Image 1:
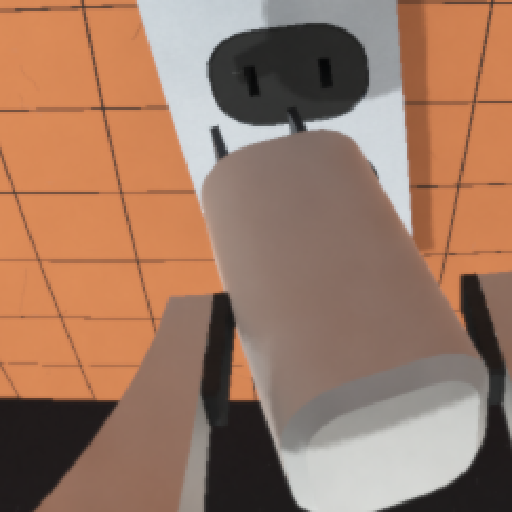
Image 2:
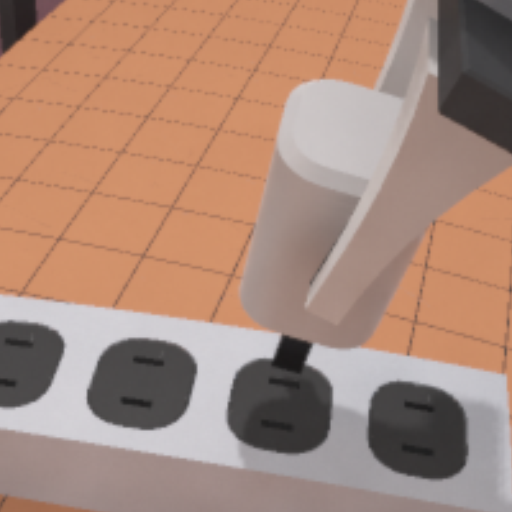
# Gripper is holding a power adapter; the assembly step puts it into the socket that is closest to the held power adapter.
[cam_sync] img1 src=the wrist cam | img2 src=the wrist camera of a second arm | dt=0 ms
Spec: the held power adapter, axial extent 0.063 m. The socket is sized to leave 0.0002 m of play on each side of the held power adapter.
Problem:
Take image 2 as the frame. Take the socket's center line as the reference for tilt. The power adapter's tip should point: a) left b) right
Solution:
b
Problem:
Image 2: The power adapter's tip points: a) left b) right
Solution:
a
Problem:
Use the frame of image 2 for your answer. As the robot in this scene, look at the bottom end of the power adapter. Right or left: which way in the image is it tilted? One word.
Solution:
left
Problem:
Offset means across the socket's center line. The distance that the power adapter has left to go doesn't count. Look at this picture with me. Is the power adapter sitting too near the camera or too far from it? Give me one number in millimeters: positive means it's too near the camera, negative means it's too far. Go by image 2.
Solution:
-5.6 mm
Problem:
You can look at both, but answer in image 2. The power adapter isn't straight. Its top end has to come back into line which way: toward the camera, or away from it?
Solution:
away
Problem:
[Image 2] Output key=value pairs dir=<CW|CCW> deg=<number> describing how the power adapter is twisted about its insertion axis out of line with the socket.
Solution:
dir=CW deg=3
